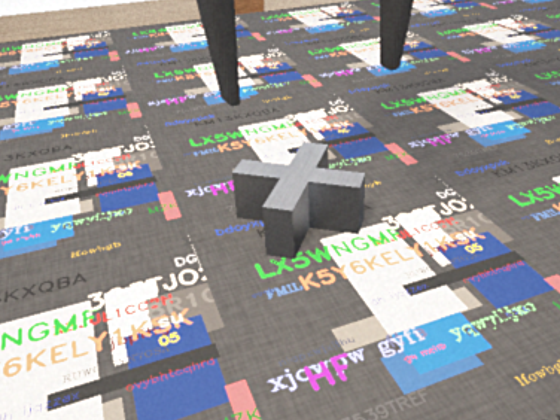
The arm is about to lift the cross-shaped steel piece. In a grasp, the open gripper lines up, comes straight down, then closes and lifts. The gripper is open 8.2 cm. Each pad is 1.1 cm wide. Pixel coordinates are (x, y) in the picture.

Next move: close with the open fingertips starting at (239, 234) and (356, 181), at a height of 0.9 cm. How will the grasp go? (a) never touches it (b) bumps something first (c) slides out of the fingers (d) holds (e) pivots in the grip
d
